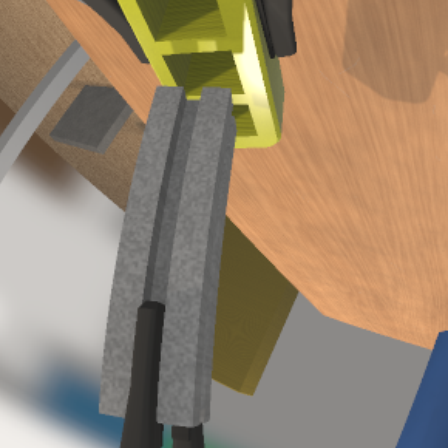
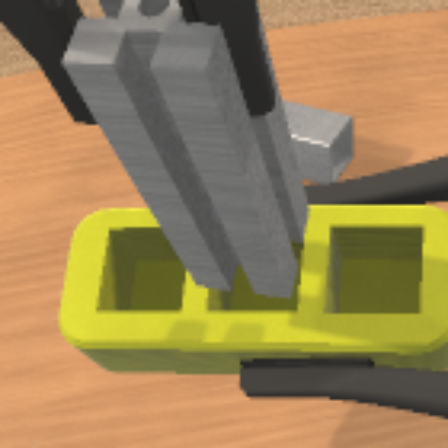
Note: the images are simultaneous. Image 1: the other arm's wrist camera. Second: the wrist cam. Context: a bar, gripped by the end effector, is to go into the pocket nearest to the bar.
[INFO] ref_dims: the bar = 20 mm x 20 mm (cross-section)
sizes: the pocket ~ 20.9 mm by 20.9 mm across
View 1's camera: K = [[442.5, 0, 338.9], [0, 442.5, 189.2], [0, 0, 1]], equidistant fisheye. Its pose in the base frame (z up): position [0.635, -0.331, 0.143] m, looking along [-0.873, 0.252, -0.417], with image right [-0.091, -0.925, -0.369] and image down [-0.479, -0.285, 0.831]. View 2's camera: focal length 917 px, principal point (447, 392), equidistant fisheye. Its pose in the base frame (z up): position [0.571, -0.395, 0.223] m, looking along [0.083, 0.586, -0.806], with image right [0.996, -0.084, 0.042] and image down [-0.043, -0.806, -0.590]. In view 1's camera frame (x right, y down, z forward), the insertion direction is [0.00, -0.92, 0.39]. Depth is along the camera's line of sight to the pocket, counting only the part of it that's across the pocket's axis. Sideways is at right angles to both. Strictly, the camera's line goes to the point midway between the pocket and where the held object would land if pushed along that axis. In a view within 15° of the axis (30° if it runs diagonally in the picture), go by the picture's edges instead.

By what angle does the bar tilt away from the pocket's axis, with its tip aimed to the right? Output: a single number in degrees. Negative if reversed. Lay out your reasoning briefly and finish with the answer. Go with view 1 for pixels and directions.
Tip at (198, 109)
50 mm back along its center line: (168, 289)
If it were straight, that would be at (173, 291)
The difference has a component of 5.1 px to the left
At about 4.23 px/mm, that's 5.1 / 4.23 = 1.2 mm
Its rear end leans asin(1.2 / 50) = 1° that way, so its tip points to the right
=> 1

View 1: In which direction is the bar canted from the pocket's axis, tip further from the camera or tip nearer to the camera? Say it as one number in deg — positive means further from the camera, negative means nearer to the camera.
2

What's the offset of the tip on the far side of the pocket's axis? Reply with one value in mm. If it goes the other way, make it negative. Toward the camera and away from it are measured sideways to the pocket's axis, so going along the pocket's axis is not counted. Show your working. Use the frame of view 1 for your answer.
View 1: tip at (198, 109), pocket at (204, 75)
View 2: tip at (253, 247), pocket at (255, 268)
Let g be the gap along the axis, d the offset away from view 1's camera, and s the offset to the right in view 1
s ≈ 0.2 mm
In view 1 it looks 9.6 mm out along the axis: 0.8 g + 0.6 d = 9.6
In view 2 it looks 1.8 mm across the axis (right is positive): -0.58 d - 0.82 s = 1.8
Solving: g = 14.5 mm, d = -3.4 mm
=> -3.4

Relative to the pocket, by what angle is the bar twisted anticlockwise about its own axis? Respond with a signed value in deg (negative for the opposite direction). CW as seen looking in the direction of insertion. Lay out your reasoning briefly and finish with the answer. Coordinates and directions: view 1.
Across its tip, its midline runs from (164, 108) to (233, 110)
Matched to the pocket, that would run from (165, 110) to (233, 108)
So it's rolled about 7° clockwise
=> -7

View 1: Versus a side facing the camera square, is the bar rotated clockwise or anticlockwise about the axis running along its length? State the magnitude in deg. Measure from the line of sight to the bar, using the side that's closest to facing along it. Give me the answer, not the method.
anticlockwise, 16°

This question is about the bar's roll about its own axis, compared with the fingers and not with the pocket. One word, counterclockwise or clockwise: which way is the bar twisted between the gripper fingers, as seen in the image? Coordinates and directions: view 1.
clockwise

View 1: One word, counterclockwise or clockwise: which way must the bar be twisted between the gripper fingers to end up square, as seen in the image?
counterclockwise
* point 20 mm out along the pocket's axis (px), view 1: (193, 132)
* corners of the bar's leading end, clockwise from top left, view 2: (219, 199), (309, 210), (290, 298), (197, 286)
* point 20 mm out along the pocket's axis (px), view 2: (234, 230)
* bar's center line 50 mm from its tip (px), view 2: (200, 120)
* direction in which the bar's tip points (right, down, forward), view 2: [-0.02, 0.26, 0.97]
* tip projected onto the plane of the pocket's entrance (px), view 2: (268, 273)
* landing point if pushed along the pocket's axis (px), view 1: (206, 68)

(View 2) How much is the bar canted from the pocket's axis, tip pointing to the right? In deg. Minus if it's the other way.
-3

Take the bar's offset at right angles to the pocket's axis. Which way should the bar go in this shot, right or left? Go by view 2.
It should go left.

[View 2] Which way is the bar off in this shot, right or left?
It's off to the right.

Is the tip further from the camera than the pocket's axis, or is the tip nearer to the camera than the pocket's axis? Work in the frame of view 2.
nearer

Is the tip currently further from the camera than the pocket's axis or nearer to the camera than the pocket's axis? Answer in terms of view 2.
nearer
